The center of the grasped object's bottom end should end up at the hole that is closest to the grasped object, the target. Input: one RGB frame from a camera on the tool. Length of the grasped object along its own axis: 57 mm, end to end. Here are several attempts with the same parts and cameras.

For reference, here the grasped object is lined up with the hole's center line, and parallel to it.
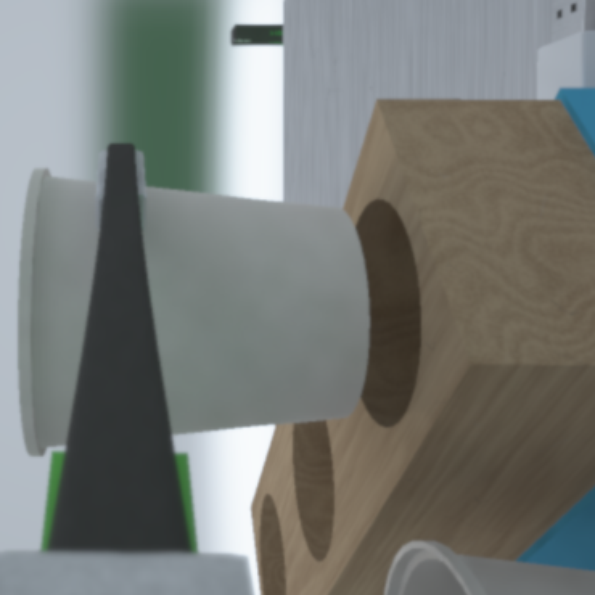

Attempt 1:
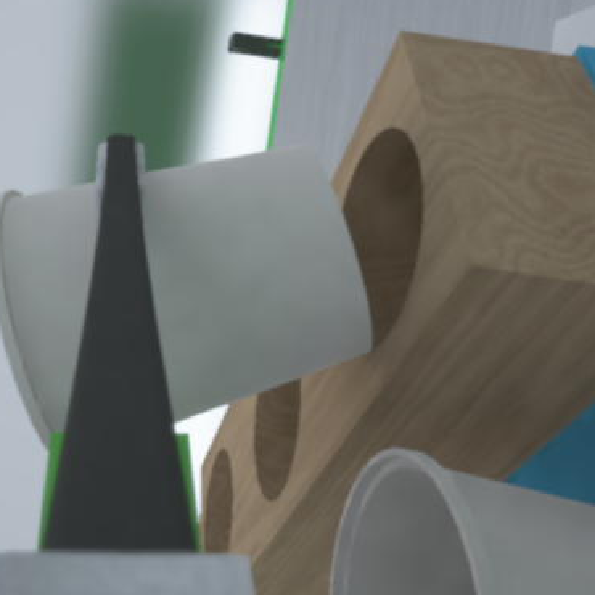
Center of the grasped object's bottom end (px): (334, 246)
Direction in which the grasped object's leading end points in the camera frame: [0.95, -0.28, -0.12]

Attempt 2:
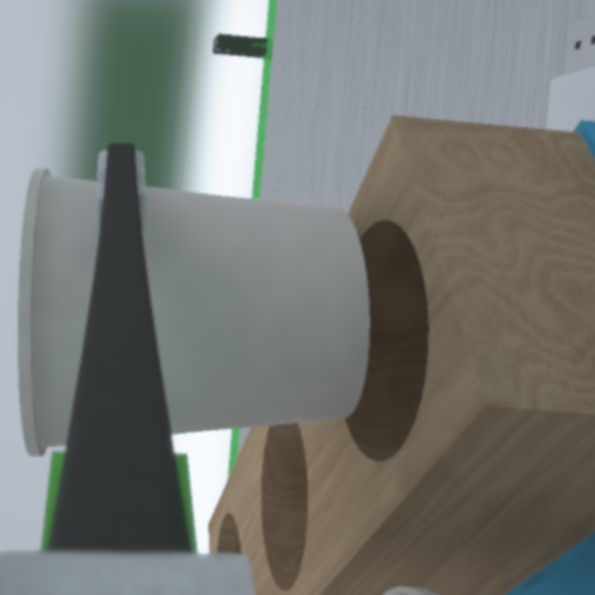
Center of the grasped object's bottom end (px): (336, 310)
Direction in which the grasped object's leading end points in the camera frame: [1.00, 0.00, -0.01]

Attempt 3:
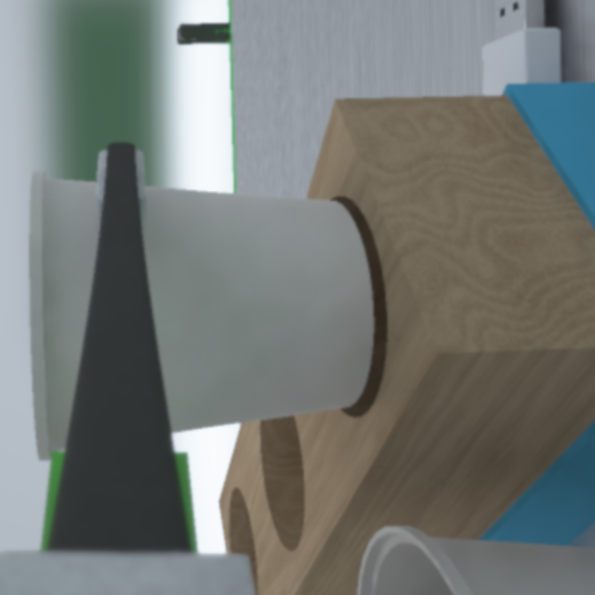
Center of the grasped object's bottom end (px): (333, 302)
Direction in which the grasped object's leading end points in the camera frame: [1.00, -0.03, 0.05]

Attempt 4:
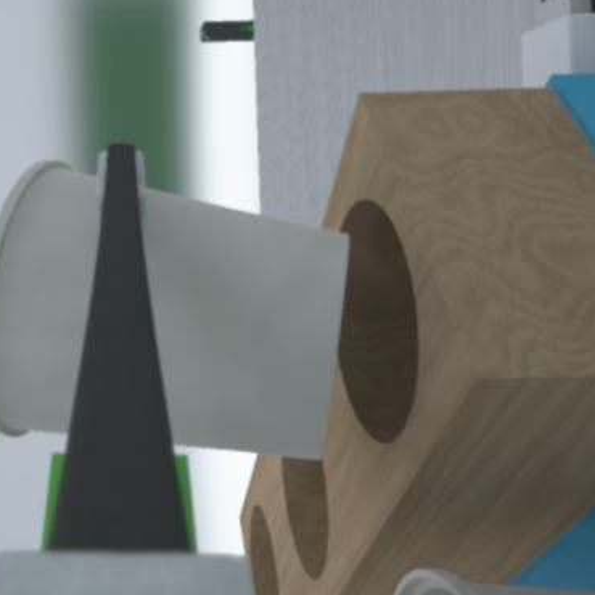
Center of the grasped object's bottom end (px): (334, 345)
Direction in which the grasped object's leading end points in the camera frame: [0.95, 0.13, -0.27]

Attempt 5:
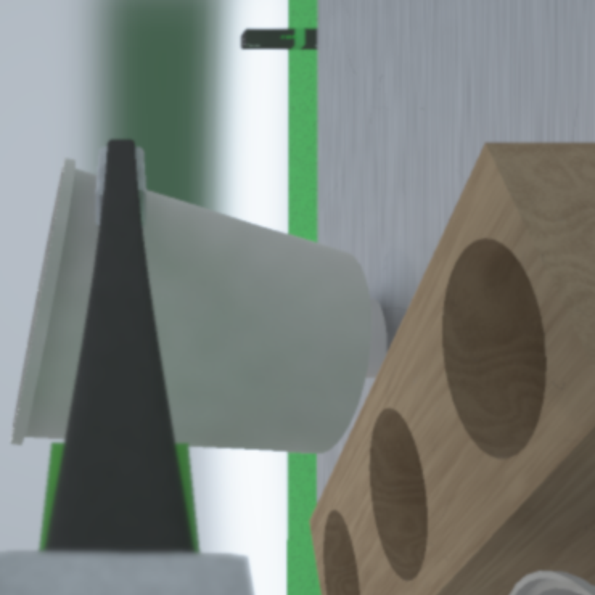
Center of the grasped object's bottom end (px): (324, 350)
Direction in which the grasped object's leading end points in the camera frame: [0.98, 0.19, 0.09]

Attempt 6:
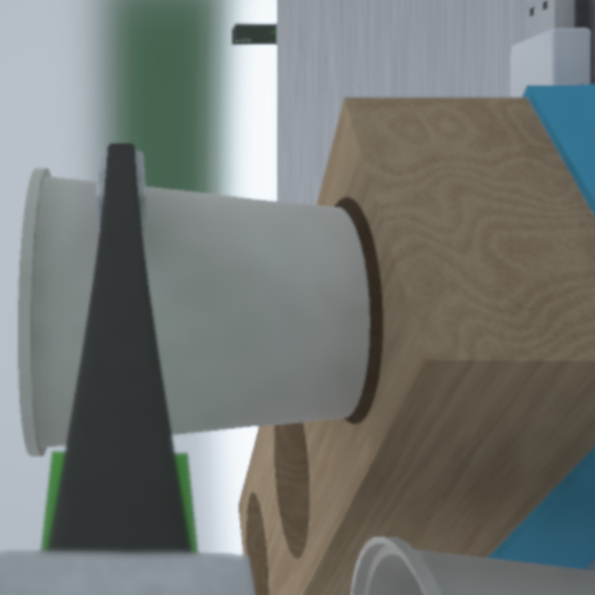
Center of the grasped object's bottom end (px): (336, 310)
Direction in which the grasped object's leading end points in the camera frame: [1.00, 0.00, -0.01]
